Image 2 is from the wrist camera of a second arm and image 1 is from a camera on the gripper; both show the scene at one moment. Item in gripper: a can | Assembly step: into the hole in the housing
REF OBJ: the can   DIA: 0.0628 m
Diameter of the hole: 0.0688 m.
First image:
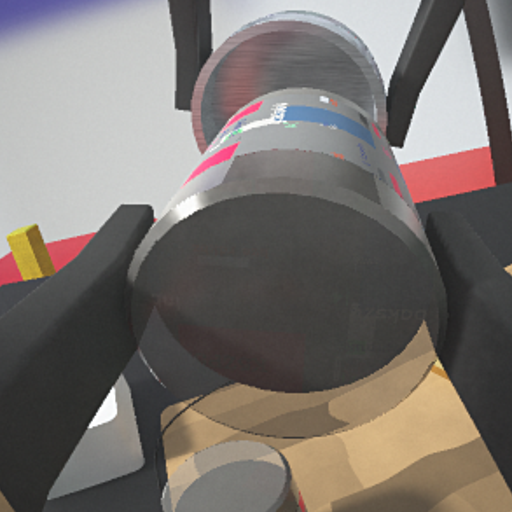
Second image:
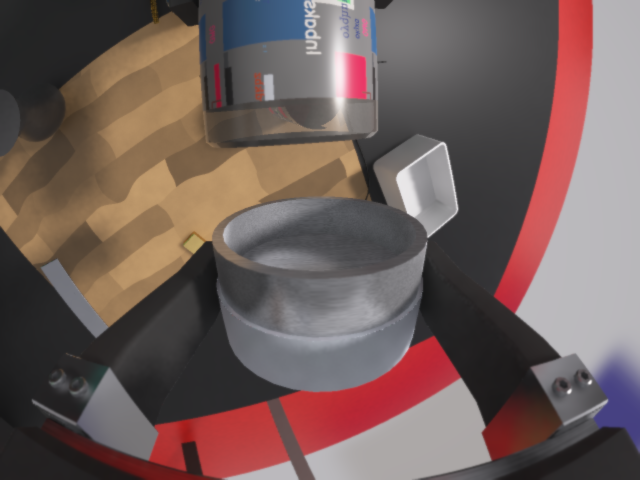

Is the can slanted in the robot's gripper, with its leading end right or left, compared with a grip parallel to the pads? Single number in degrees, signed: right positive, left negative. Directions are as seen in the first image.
3
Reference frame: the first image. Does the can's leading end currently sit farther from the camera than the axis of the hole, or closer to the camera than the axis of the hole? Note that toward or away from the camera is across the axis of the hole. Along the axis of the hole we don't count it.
farther
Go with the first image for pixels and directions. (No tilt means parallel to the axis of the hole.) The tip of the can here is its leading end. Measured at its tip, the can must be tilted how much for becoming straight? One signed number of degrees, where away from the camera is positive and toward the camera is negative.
-2°
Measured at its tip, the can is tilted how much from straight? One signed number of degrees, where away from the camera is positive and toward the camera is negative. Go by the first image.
+2°
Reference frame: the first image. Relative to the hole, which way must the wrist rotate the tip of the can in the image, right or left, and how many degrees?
Right, 2 degrees
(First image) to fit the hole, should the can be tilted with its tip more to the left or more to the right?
right
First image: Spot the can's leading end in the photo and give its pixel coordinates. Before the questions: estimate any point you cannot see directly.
x=302, y=179
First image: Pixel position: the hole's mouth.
x=287, y=119
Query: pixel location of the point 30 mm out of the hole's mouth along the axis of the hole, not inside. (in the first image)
x=277, y=143
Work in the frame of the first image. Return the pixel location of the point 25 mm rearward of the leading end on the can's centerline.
x=298, y=209
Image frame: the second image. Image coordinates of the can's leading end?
x=291, y=136
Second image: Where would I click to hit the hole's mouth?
x=319, y=223
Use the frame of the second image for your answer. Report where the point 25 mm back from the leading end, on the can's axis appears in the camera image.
x=288, y=70
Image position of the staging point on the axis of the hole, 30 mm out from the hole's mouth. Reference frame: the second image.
x=319, y=139
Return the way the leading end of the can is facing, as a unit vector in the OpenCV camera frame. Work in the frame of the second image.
[0.04, 0.90, 0.43]
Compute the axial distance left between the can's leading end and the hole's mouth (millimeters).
30.5
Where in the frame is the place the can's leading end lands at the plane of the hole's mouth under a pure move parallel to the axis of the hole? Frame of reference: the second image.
x=294, y=214
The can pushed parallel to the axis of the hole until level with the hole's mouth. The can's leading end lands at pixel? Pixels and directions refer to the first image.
x=308, y=149
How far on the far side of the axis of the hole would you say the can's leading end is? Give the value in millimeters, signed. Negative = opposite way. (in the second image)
11.3
